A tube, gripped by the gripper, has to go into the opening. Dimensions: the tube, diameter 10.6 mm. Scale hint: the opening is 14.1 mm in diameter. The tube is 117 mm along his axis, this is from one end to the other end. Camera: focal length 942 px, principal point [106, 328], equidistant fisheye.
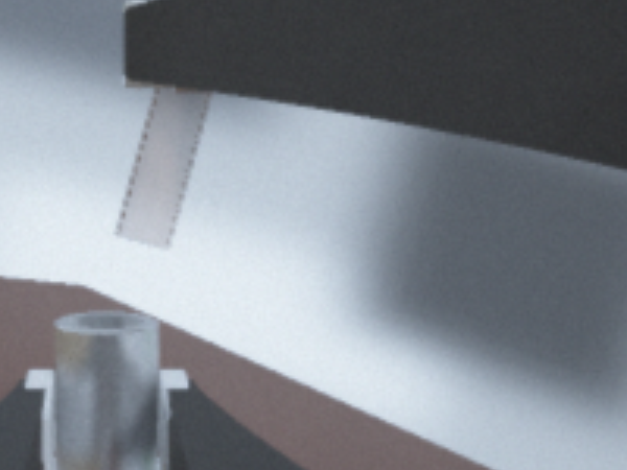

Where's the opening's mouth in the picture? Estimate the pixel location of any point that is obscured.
[106, 321]
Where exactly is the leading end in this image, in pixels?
[141, 242]
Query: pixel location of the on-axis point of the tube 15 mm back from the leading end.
[163, 164]
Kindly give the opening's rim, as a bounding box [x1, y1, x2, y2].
[69, 314, 144, 328]
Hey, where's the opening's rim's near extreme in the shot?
[105, 329]
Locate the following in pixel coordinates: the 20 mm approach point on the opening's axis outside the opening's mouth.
[106, 214]
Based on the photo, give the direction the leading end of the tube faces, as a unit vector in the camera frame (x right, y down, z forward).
[-0.27, 0.96, 0.07]
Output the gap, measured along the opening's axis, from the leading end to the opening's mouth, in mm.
14.8
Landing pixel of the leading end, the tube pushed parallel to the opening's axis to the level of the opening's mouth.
[141, 321]
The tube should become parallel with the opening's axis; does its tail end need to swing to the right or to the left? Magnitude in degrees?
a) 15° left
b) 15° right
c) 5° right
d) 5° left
a
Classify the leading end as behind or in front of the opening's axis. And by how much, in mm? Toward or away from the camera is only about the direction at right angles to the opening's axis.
Can't tell exactly from this view: somewhere between 9.0 mm in front and 4.0 mm behind. A closer look or another angle would help.
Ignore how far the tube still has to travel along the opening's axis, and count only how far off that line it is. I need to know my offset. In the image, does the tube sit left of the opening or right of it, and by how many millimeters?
Right of it, 6.5 mm
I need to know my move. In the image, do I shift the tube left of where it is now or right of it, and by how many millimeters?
Left of it, 6.5 mm
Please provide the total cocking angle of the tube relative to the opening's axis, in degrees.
17
